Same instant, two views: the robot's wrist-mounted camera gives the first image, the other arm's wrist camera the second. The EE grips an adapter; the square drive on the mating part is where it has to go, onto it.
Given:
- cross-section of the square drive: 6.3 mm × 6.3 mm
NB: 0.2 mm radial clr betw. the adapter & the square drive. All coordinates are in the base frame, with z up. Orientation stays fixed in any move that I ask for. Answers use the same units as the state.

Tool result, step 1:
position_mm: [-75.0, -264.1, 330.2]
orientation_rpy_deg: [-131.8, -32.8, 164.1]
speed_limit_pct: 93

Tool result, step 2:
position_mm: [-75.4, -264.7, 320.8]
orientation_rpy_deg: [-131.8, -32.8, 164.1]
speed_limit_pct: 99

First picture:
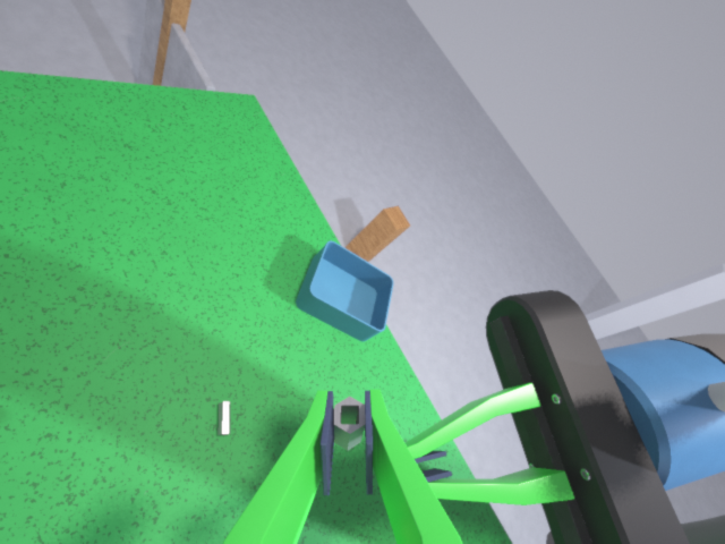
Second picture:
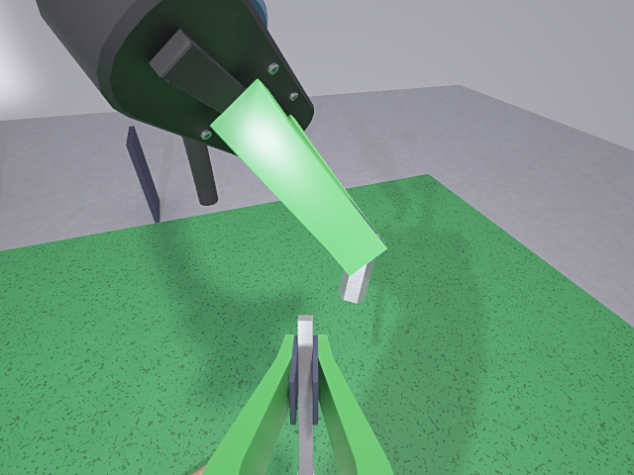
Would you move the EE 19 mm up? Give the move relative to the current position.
[0.0, 0.0, 19.0]
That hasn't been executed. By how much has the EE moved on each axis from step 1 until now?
[-0.4, -0.6, -9.4]
